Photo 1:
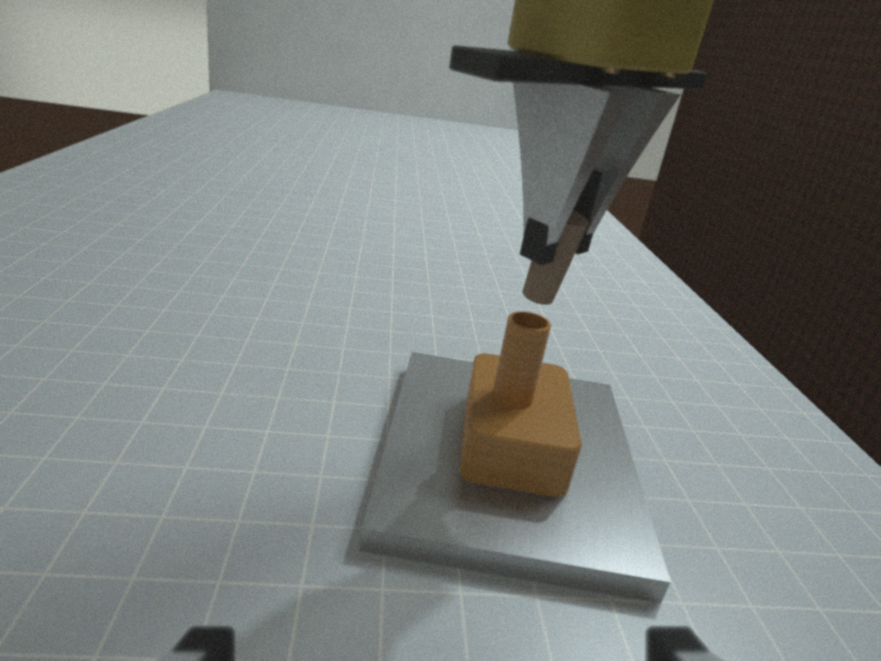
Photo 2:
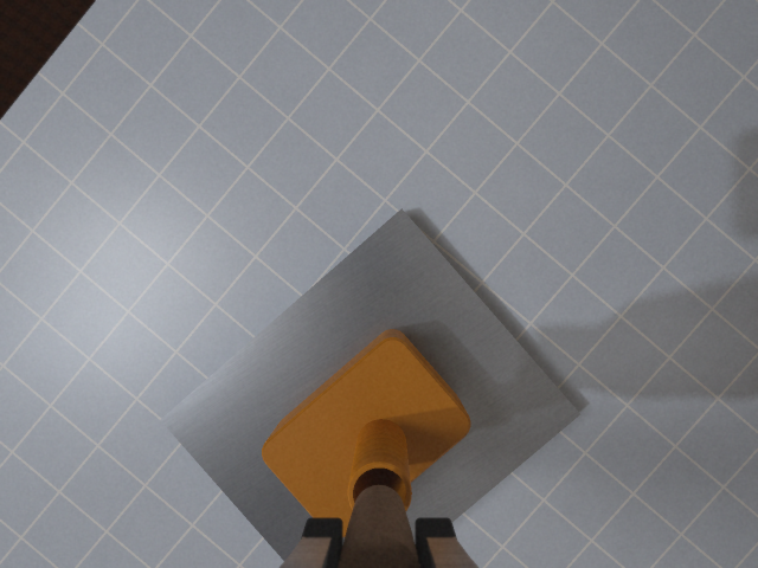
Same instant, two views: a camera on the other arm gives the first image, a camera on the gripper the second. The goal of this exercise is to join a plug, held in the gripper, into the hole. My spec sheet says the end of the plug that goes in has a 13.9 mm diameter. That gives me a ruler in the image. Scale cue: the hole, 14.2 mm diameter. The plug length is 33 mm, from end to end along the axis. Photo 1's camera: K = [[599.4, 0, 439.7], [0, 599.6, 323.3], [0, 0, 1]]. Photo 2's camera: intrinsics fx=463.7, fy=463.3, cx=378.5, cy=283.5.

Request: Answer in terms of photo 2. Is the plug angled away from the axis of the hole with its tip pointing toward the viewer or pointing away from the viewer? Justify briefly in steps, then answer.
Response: If it were straight, the plug would be seen about 28° from end-on
It's seen about 19° from end-on
Its back end leans 28 - 19 = 9° toward the viewer, so its tip points away from the viewer
Answer: Away
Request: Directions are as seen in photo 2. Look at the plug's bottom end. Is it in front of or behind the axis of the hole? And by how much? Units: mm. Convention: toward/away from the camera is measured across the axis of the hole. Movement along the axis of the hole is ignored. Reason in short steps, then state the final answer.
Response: Photo 2: tip at [379, 511], hole at [379, 494]
Photo 1: tip at [537, 295], hole at [529, 320]
Let g be the gap along the axis, d the offset away from photo 2's camera, and s the offset to the right in photo 2
s ≈ 0.0 mm
In photo 2 it looks 3.8 mm out along the axis: 0.44 g + 0.9 d = 3.8
In photo 1 it looks 9.7 mm out along the axis: 0.91 g + 0.24 d - 0.34 s = 9.7
Solving: g = 11.0 mm, d = -1.1 mm
Answer: 1.1 mm in front
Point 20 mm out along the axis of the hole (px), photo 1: [540, 272]
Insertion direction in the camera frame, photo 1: [-0.14, 0.89, 0.44]
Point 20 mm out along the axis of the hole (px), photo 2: [378, 537]
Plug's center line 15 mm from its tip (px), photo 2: [379, 537]
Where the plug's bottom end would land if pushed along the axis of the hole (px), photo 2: [379, 489]
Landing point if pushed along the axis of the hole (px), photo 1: [531, 321]
